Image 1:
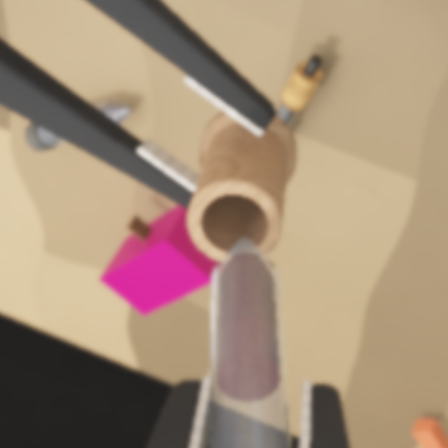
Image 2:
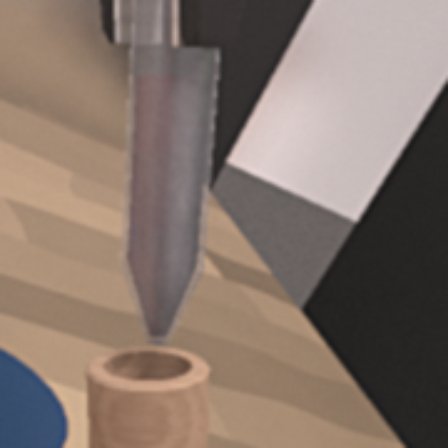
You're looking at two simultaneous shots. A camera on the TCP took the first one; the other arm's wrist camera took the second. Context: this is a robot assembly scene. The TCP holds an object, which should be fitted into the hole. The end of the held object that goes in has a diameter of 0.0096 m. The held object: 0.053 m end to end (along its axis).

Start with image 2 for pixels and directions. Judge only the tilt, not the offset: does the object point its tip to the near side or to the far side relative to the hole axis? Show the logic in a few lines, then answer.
If it were straight, the object would be seen about 72° from end-on
It's seen about 80° from end-on
Its rear end leans 80 - 72 = 8° to the far side, so its tip points to the near side
So: Near side
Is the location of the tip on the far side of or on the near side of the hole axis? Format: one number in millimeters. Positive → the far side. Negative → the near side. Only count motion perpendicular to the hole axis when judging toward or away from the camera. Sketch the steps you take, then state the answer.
Image 2: tip at (157, 342), hole at (148, 365)
Image 1: tip at (245, 244), hole at (234, 224)
Let g be the gap along the axis, d the offset away from image 2's camera, and s the offset to the right in image 2
s ≈ 1.1 mm
In image 2 it looks 2.7 mm out along the axis: 0.94 g + 0.34 d = 2.7
In image 1 it looks 2.1 mm across the axis (right is positive): 0.94 d - 0.35 s = 2.1
Solving: g = 1.9 mm, d = 2.6 mm
So: +2.6
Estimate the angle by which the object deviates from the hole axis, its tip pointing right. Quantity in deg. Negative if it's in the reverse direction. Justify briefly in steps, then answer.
Tip at (157, 342)
30 mm back along its center line: (173, 74)
If it were straight, that would be at (157, 72)
The difference has a component of 16.8 px right
At about 9.27 px/mm, that's 16.8 / 9.27 = 1.8 mm
Its rear end leans asin(1.8 / 30) = 3° that way, so its tip points left
So: -3
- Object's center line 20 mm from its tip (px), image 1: (247, 330)
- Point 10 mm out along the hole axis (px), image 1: (228, 256)
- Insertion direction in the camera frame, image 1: [-0.01, -0.53, 0.85]
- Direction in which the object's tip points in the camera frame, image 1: [-0.10, -0.63, 0.77]
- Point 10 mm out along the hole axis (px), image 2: (147, 281)
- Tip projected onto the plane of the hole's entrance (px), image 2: (157, 358)
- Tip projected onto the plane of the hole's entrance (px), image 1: (246, 238)
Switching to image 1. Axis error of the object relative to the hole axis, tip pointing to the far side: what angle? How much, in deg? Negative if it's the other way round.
-6
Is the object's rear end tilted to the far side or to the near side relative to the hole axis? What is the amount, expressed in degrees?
6° to the far side
